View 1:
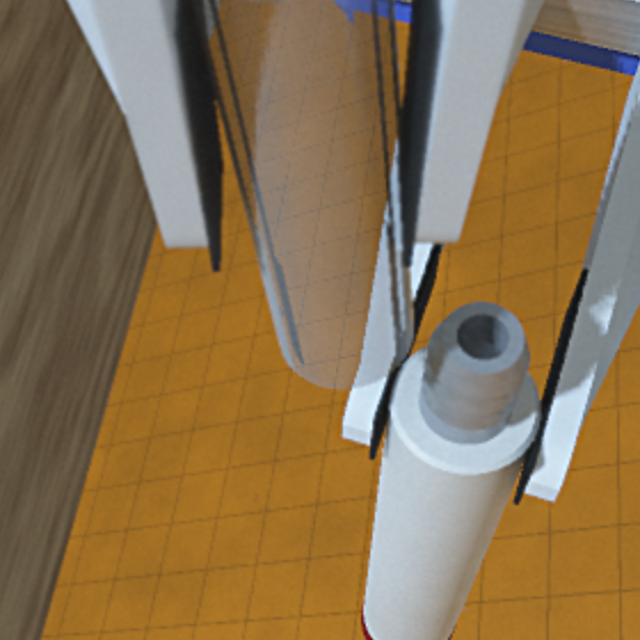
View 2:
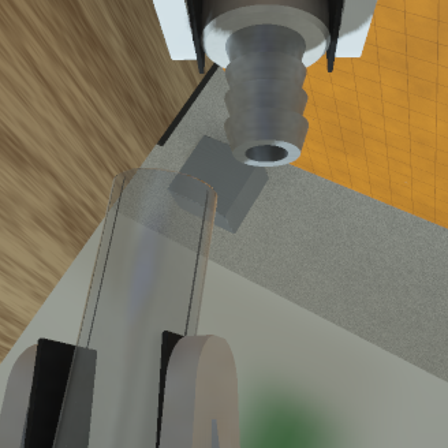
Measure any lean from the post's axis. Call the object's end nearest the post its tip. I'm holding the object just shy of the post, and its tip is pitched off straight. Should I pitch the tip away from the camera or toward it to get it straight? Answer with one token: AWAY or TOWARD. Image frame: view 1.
AWAY

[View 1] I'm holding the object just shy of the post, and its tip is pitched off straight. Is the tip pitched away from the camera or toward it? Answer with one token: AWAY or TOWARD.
TOWARD

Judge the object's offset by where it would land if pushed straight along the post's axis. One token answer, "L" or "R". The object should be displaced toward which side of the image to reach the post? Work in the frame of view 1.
R

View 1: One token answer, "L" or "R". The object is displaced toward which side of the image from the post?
L

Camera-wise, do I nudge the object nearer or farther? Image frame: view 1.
farther

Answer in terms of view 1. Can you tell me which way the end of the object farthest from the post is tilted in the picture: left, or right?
Left
